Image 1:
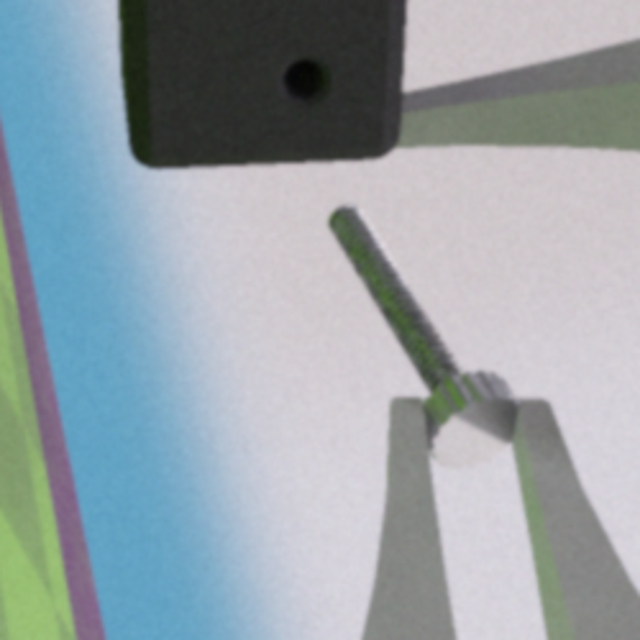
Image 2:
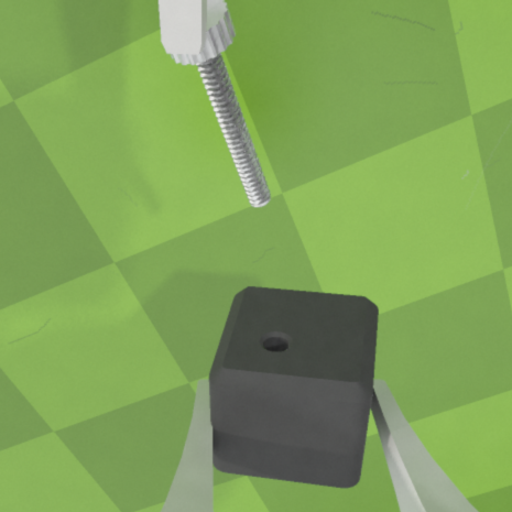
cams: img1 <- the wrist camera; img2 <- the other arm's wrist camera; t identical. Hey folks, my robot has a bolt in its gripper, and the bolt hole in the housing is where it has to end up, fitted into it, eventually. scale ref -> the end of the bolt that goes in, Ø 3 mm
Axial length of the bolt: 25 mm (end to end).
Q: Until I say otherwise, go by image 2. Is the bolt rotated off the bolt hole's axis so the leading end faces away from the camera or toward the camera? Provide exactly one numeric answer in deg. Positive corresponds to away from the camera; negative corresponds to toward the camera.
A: 13
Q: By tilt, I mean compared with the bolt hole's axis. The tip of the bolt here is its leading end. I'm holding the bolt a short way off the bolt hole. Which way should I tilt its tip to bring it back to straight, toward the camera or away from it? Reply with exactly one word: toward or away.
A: toward
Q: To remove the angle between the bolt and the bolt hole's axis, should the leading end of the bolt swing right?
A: no
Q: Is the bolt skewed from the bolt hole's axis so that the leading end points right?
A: yes
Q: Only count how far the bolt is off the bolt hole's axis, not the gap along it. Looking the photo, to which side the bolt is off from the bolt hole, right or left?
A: Left
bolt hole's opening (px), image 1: (304, 81)
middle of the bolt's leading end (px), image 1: (343, 217)
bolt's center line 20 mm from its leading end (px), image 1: (450, 389)
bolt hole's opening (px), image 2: (276, 341)
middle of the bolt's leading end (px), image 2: (260, 199)
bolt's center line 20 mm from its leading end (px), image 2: (208, 59)
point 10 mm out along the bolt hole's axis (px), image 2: (278, 283)
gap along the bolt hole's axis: 22.5 mm
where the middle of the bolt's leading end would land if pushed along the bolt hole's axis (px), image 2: (258, 340)
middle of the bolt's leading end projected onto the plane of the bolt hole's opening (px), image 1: (306, 108)
